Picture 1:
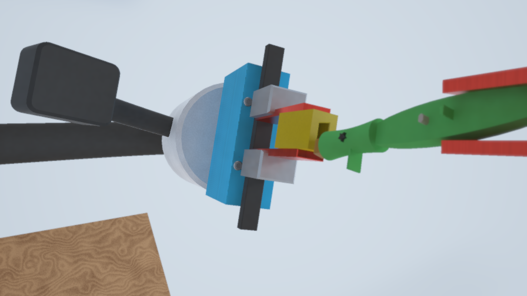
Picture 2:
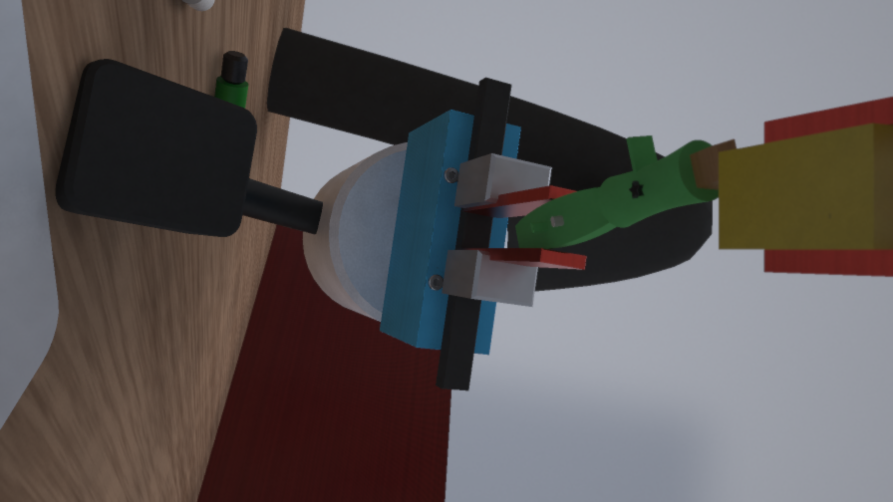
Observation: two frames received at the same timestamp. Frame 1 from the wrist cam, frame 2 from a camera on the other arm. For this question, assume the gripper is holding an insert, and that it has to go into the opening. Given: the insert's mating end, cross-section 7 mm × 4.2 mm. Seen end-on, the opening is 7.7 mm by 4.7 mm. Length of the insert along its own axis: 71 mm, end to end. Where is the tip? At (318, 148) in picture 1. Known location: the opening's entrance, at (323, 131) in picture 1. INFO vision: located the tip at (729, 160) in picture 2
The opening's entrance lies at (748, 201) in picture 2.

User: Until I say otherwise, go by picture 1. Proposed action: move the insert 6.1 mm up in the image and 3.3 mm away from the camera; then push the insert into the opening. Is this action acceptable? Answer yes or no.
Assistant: No. Swing the insert's back end 9 degrees down in the image and 2 degrees towards the camera, pivoting on its tip. Twist it 7 degrees counterclockwise, as seen from its back end. Then make that move, and guide it straight in.
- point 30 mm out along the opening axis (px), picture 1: (384, 129)
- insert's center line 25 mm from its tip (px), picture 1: (370, 137)
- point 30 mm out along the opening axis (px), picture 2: (627, 212)
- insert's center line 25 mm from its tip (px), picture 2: (632, 196)
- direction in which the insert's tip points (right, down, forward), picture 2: [0.34, -0.15, -0.93]
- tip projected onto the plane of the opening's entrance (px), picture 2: (737, 159)
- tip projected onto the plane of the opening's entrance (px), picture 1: (316, 148)
